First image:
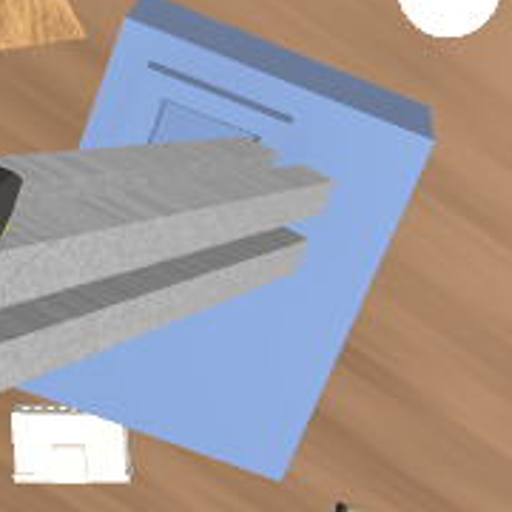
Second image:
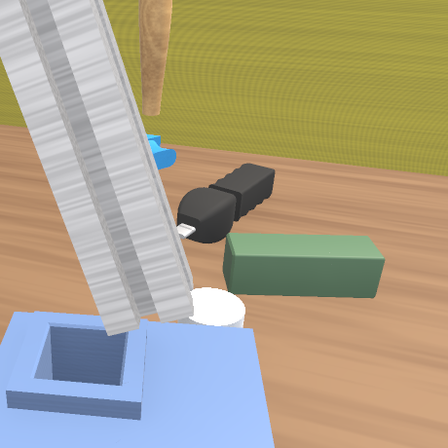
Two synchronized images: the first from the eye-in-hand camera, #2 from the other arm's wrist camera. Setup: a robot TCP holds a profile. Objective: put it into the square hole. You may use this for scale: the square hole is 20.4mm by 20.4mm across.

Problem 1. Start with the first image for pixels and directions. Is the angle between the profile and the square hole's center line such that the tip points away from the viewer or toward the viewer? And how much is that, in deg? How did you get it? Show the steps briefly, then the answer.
Tip at [270, 204]
50 mm back along its center line: [160, 230]
If it were straight, that would be at [247, 312]
The difference has a component of 44.5 px toward the viewer
At about 5.81 px/mm, that's 44.5 / 5.81 = 7.7 mm
Its rear end leans asin(7.7 / 50) = 9° that way, so its tip points away from the viewer
Answer: away, 9°
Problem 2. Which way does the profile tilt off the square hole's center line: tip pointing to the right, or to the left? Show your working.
Tip at [270, 204]
50 mm back along its center line: [160, 230]
If it were straight, that would be at [247, 312]
The difference has a component of 107.2 px to the left
At about 6.37 px/mm, that's 107.2 / 6.37 = 16.8 mm
Its rear end leans asin(16.8 / 50) = 20° that way, so its tip points to the right
Answer: right
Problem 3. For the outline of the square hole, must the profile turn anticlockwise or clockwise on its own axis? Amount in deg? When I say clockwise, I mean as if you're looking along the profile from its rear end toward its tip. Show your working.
Across its tip, its midline runs from [250, 250] to [290, 158]
Matched to the square hole, that would run from [250, 250] to [290, 158]
So it's rolled about 0°
Answer: 0°
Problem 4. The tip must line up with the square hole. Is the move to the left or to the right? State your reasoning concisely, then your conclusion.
Tip at [270, 204], square hole at [193, 164]
Gap along the axis ≈ 13.5 mm
Pushed straight in, it lands at [274, 182]
Its miss has a component of 83.2 px to the right
Scale that way ≈ 4.92 px/mm
Offset = 83.2 / 4.92 = 16.9 mm
Answer: left
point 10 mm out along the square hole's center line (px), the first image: [186, 180]
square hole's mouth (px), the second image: [82, 351]
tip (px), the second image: [152, 305]
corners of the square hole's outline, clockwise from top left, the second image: [49, 324], [126, 329], [119, 383], [33, 376]
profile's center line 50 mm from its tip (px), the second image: [81, 104]
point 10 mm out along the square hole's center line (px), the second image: [81, 319]
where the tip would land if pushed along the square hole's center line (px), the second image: [150, 349]
